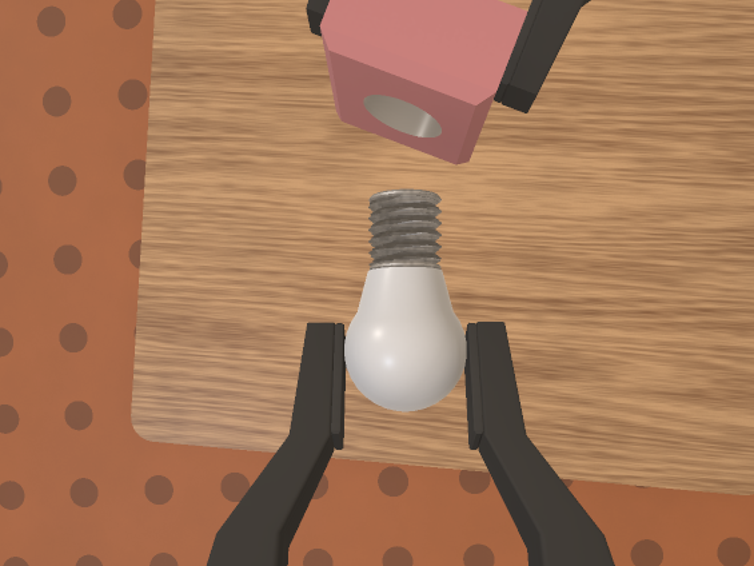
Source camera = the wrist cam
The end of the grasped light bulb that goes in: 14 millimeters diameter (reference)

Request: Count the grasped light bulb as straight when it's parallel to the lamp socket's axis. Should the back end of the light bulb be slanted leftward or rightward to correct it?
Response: It should be slanted leftward.
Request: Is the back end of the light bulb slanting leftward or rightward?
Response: It slants rightward.
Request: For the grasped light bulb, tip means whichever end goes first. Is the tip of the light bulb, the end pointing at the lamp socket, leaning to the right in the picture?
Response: No
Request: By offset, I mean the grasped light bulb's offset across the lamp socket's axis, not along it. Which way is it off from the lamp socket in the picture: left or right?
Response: Right
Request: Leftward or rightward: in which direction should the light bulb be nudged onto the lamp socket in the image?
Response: Leftward
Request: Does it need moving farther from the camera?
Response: No.
